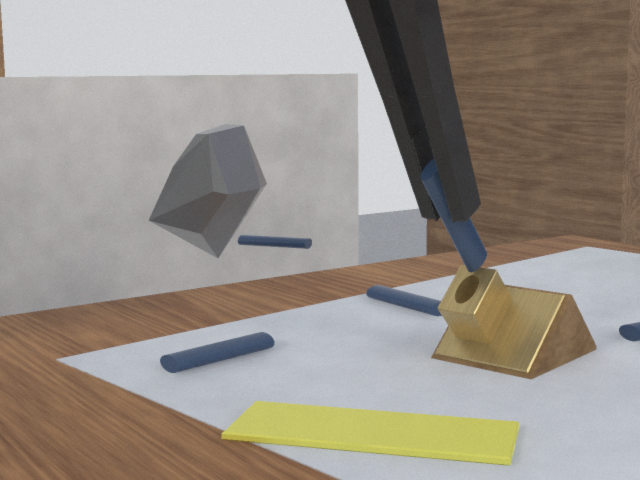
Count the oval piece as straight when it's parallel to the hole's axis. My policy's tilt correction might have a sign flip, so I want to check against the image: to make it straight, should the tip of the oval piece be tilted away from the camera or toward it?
The tip should be tilted away from the camera.

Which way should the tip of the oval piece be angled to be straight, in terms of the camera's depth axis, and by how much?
Away from the camera, 4.1°

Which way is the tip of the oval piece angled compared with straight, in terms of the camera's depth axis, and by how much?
Toward the camera, 4.1°

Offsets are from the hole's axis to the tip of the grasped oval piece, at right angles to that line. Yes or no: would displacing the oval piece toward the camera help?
Yes

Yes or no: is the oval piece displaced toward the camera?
No

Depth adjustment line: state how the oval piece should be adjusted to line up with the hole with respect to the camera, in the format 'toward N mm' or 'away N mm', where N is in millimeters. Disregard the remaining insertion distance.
toward 9 mm

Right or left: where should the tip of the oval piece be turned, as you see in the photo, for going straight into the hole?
right

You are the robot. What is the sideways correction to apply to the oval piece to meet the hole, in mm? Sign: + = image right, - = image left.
-10 mm
